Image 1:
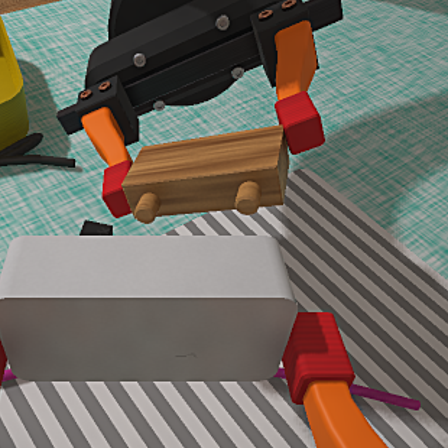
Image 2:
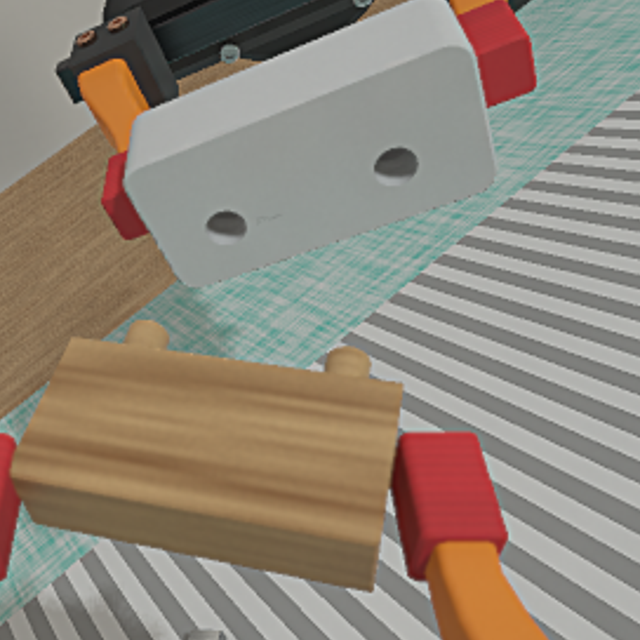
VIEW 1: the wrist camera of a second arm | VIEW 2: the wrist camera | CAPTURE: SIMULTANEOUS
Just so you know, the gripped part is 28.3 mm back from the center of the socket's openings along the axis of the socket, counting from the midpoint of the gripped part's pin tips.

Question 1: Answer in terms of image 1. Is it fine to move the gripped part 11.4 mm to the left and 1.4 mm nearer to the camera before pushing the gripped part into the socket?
Not yet. Tilt the gripped part's back end 16.2° to the left, pivoting on its leading end. Turn it 18.5° anticlockwise, as seen from its back end. Then make that move, and push it straight in.
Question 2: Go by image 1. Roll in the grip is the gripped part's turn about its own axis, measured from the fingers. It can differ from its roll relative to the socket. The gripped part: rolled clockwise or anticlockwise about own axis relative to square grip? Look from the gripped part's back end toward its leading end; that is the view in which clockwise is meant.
anticlockwise
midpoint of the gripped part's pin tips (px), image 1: (192, 212)
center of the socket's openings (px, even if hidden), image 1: (149, 289)
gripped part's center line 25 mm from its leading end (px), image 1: (210, 161)
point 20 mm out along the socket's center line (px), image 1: (149, 231)
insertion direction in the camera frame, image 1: [0.00, 0.71, -0.71]
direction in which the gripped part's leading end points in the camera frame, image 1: [-0.28, 0.68, -0.67]
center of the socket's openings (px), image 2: (308, 198)
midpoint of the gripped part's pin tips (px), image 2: (246, 344)
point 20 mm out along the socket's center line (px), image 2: (320, 278)
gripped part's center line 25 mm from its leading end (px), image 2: (198, 498)
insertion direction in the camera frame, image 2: [0.01, -0.71, 0.70]
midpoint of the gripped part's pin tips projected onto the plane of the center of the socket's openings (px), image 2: (241, 225)
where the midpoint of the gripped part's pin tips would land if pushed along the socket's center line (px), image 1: (201, 290)
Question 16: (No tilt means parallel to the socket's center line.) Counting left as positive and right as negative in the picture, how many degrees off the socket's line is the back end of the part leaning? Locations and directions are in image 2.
15.6°
